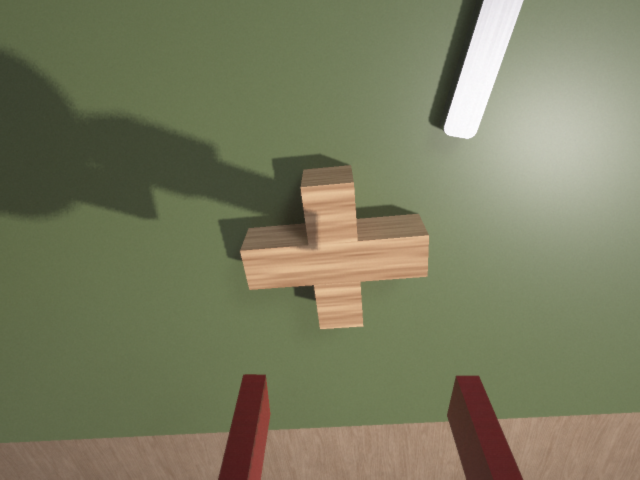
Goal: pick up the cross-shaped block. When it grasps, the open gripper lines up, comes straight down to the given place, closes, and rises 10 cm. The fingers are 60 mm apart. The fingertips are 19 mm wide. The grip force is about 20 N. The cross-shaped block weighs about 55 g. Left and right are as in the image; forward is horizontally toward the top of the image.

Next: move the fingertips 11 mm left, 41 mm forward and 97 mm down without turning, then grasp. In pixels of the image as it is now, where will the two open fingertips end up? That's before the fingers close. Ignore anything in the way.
(267, 174) and (388, 174)

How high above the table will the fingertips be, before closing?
7 mm

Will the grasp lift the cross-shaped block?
Yes.

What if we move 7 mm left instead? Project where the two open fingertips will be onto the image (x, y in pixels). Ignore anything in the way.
(248, 392) and (430, 394)

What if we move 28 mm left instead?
(184, 391) and (365, 393)

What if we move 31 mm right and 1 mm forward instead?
(362, 392) and (546, 393)

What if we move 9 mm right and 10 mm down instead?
(297, 370) and (468, 371)

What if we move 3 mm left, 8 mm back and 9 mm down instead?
(263, 388) and (430, 389)

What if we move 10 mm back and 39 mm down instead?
(282, 333) and (421, 333)
